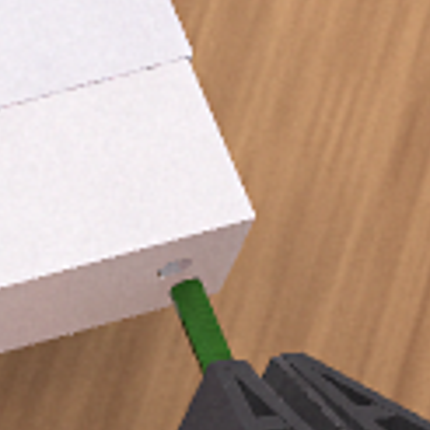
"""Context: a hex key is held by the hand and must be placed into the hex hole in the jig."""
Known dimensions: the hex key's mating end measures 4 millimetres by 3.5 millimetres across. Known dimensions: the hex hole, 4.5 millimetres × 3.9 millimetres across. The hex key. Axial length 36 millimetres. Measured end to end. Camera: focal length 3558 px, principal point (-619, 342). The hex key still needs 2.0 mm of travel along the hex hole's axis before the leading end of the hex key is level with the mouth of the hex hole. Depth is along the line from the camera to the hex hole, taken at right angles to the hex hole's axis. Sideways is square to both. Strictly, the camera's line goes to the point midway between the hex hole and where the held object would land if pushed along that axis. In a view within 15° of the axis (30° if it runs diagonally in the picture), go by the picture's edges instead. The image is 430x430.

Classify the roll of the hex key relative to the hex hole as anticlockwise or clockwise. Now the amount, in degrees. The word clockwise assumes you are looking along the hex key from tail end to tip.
Unclear from this view: somewhere between 29 deg clockwise and 16 deg anticlockwise. A closer look or another angle would help.
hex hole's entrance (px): (174, 267)
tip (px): (184, 285)
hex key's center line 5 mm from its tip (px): (200, 324)
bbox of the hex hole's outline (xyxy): [156, 258, 192, 276]
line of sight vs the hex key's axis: 70 deg
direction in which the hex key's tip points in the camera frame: [-0.27, -0.88, 0.39]
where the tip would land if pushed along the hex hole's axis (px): (177, 270)
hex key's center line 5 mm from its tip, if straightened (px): (200, 324)
